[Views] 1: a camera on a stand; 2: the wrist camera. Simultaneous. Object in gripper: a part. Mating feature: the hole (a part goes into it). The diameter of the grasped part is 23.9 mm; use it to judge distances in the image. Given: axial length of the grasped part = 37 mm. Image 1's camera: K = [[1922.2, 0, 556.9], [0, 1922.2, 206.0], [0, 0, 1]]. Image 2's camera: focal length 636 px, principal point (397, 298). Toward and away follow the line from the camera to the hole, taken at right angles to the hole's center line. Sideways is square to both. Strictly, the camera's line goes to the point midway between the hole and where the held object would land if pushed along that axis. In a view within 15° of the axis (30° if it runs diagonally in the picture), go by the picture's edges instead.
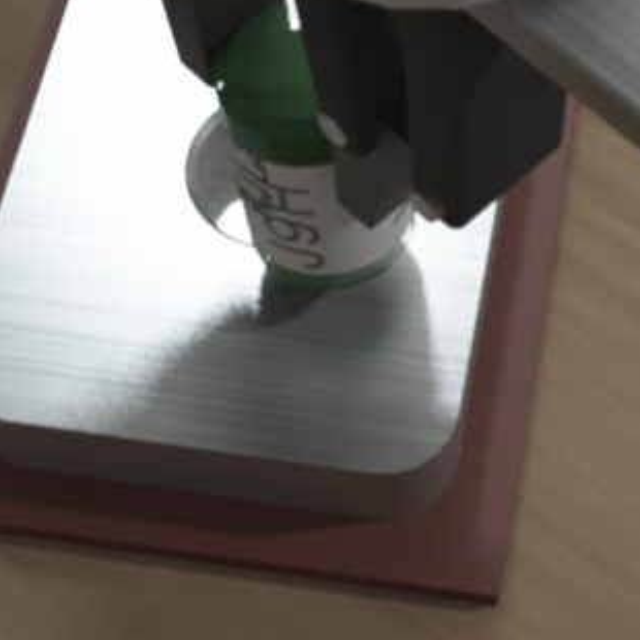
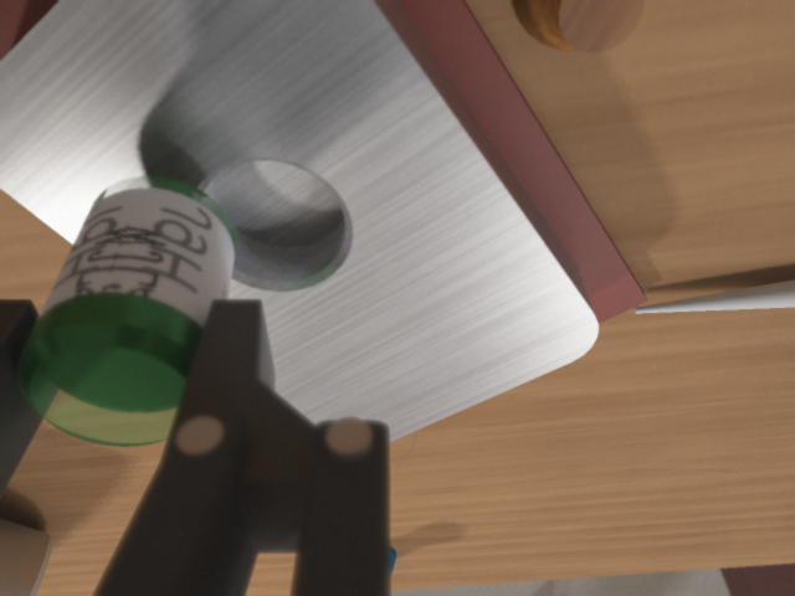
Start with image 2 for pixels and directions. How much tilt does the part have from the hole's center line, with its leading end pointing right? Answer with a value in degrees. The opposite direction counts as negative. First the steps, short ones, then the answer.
Leading end at (165, 230)
30 mm back along its center line: (127, 359)
If it were straight, that would be at (104, 357)
The difference has a component of 22.5 px right
At about 7.87 px/mm, that's 22.5 / 7.87 = 2.9 mm
Its back end leans asin(2.9 / 30) = 6° that way, so its leading end points left
Answer: -6
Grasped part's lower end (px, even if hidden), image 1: (334, 227)
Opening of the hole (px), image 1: (283, 165)
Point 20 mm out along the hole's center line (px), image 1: (273, 88)
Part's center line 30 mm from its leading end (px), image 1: (309, 93)
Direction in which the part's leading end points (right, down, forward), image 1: [0.01, 0.59, 0.81]
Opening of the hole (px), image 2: (271, 230)
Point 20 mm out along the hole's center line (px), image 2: (253, 301)
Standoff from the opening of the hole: 7.1 mm
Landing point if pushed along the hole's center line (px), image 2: (176, 208)
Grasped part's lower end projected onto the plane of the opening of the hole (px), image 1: (336, 252)
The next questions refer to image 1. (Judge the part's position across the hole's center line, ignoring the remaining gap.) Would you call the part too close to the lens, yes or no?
Yes
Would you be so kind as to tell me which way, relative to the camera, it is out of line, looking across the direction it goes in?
Toward the camera
